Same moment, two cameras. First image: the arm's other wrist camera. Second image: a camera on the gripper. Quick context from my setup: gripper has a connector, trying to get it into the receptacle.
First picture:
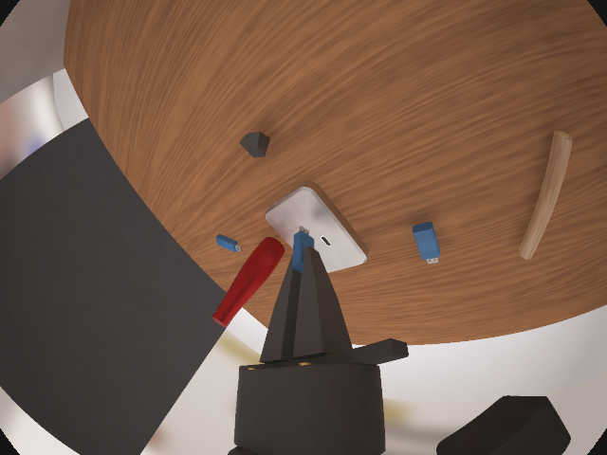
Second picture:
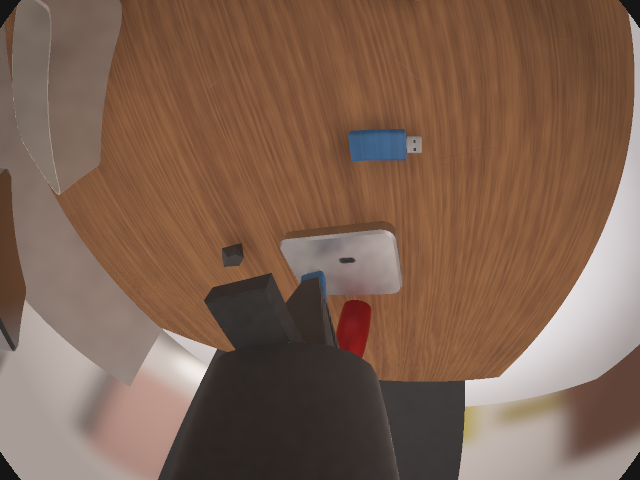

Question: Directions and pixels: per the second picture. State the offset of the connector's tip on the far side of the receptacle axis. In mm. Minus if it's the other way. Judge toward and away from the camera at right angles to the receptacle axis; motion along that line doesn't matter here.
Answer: +8.8
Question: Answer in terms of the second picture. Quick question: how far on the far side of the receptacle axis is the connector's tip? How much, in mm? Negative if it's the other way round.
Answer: +8.8
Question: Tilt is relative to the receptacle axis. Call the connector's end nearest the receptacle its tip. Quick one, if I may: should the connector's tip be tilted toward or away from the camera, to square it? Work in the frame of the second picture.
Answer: Toward
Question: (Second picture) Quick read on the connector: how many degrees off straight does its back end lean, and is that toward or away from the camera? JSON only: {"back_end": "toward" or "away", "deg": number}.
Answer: {"back_end": "toward", "deg": 22}
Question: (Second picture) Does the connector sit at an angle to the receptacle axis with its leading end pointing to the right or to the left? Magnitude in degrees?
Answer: 10 deg left
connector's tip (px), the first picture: (304, 229)
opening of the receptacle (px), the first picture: (326, 241)
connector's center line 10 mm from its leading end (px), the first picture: (304, 240)
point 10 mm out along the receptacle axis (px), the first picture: (320, 250)
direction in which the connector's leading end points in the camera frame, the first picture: [0.01, -0.73, 0.69]
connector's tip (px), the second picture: (313, 271)
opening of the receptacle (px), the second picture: (347, 260)
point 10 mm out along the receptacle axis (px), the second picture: (344, 272)
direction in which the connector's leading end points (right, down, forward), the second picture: [0.00, -0.37, 0.93]
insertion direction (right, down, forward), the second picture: [0.25, -0.65, 0.72]
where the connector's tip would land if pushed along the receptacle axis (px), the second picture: (317, 261)
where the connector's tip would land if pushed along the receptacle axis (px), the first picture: (309, 221)
